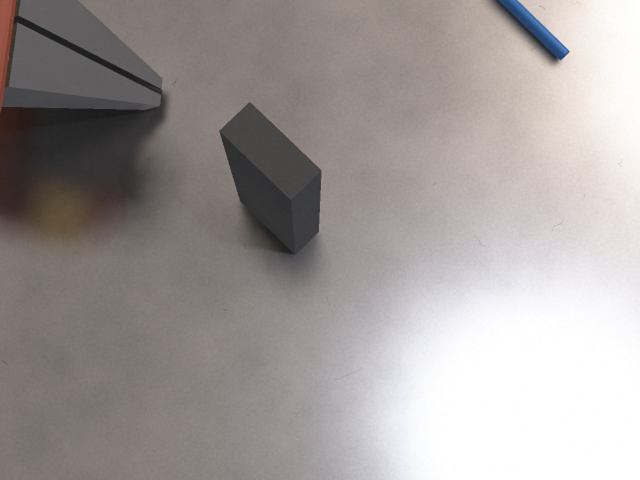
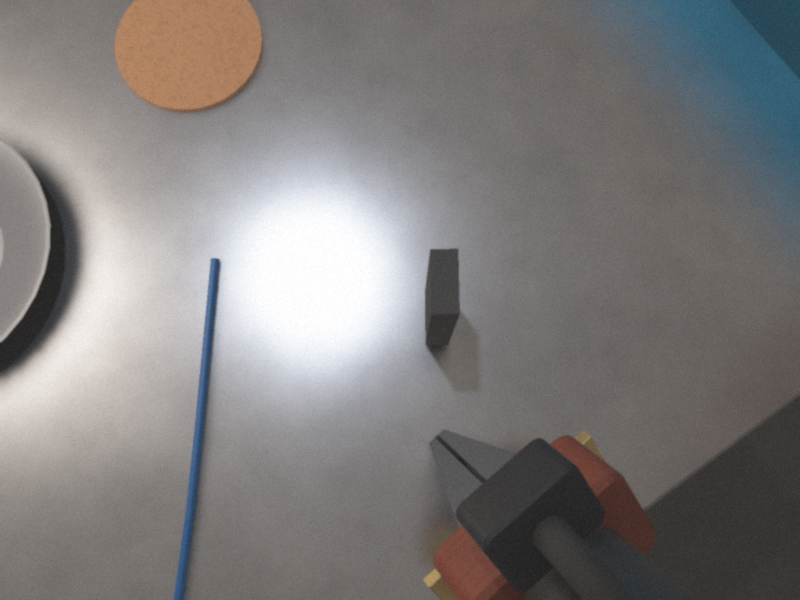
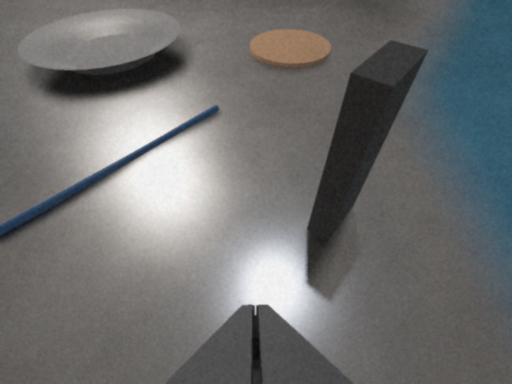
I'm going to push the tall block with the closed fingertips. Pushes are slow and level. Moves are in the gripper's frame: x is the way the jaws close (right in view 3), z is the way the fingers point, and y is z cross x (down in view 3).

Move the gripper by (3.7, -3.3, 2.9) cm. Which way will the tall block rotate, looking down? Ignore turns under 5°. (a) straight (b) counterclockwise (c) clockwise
a
